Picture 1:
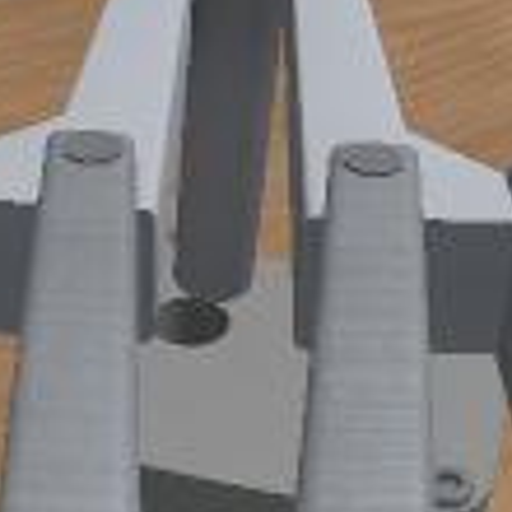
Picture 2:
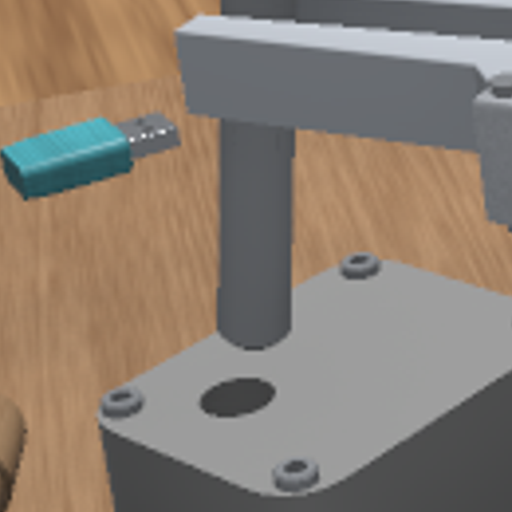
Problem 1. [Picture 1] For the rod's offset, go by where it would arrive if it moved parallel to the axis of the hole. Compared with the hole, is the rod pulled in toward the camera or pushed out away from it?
Pulled in
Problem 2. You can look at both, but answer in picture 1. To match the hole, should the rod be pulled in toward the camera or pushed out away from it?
Pushed out
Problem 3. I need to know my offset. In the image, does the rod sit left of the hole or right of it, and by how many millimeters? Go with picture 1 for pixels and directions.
Right of it, 3.0 mm
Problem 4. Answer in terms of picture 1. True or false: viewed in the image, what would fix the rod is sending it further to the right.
False
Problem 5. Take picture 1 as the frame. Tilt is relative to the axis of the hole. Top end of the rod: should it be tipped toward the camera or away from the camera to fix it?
away
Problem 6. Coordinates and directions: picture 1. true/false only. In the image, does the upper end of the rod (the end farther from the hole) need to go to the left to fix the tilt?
true
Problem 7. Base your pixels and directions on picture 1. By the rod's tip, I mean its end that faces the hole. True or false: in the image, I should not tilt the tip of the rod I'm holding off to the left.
True
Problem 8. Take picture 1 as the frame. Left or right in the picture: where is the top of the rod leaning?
Right
